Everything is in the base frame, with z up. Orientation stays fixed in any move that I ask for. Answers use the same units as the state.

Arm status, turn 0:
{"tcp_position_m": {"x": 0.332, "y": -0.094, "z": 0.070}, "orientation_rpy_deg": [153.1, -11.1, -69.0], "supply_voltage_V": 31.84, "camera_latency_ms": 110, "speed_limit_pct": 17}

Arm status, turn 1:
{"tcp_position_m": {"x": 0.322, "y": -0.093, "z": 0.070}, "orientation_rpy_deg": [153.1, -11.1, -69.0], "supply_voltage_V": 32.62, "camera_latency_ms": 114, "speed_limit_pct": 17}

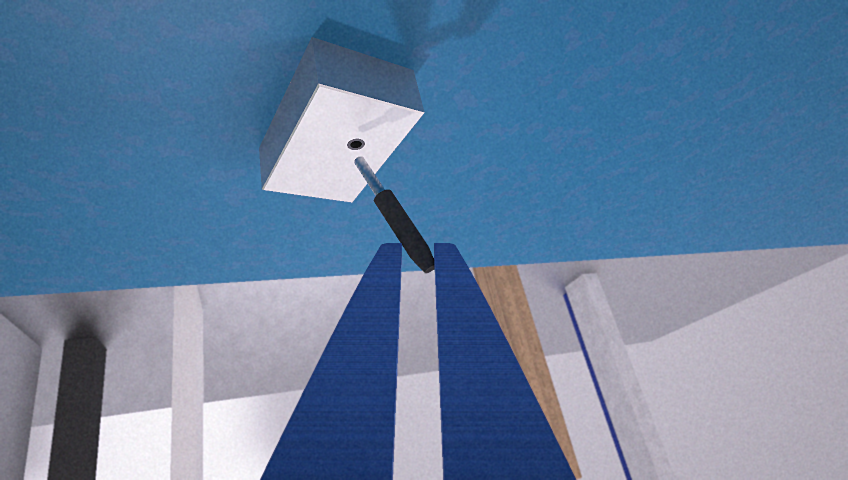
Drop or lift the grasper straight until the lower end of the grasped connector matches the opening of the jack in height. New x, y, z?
{"x": 0.322, "y": -0.093, "z": 0.059}
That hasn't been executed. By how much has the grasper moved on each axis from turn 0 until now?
{"x": -0.010, "y": 0.001, "z": 0.000}
